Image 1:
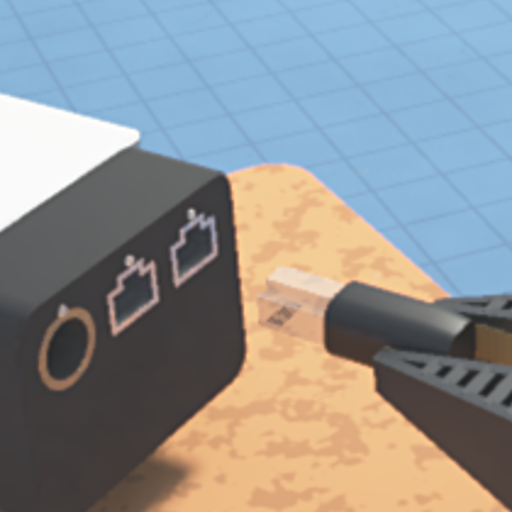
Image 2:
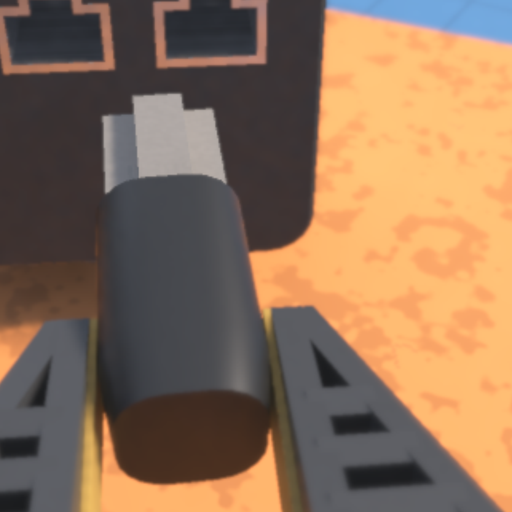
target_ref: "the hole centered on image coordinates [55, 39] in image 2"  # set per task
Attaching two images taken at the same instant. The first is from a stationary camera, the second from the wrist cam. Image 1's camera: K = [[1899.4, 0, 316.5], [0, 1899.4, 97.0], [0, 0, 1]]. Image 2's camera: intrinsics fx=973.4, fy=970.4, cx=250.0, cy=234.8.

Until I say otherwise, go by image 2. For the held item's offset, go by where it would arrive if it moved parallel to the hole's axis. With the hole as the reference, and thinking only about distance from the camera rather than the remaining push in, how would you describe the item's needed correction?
Further from the camera

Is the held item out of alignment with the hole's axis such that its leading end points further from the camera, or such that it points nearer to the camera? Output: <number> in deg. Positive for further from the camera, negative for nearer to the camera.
-1

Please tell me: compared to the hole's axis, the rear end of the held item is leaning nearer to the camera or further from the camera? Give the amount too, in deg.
1° further

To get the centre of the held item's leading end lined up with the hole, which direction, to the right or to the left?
left

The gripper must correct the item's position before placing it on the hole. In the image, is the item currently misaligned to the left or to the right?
To the right

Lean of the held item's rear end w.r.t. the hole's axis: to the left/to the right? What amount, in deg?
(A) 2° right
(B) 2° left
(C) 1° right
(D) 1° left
A

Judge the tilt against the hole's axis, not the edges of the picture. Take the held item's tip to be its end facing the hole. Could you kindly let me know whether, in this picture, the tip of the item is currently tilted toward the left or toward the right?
The tip is tilted toward the left.
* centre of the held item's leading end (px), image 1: (273, 296)
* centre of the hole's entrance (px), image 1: (133, 298)
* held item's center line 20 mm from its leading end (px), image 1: (363, 323)
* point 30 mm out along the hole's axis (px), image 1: (258, 339)
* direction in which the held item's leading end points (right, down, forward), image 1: [-0.85, -0.21, 0.48]
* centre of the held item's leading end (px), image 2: (159, 136)
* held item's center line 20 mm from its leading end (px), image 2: (172, 259)
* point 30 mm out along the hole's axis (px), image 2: (37, 176)
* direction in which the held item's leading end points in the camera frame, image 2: [-0.13, -0.65, 0.75]
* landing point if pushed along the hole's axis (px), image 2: (155, 31)
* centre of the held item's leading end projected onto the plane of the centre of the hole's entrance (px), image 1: (172, 264)

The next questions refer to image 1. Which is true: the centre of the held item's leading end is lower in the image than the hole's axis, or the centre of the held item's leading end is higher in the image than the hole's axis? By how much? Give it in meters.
0.009 m higher

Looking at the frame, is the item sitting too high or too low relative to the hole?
Too high
